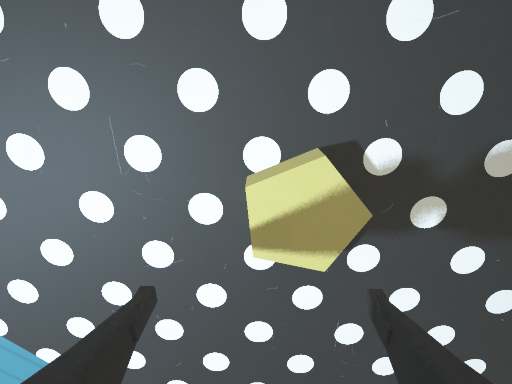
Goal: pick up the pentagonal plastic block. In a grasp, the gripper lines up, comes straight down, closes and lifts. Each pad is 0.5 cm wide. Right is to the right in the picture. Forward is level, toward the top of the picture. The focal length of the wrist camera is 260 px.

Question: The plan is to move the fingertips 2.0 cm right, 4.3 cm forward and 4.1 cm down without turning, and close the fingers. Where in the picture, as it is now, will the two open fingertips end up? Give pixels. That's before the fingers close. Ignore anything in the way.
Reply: [218, 160] and [388, 160]

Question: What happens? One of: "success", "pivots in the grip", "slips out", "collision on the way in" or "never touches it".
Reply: slips out

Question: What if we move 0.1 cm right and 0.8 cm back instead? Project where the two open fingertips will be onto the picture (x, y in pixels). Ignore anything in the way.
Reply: [161, 310] and [363, 313]

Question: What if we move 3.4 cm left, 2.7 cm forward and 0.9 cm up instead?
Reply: [29, 248] and [279, 251]

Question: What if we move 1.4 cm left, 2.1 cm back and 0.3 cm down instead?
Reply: [132, 327] and [320, 330]
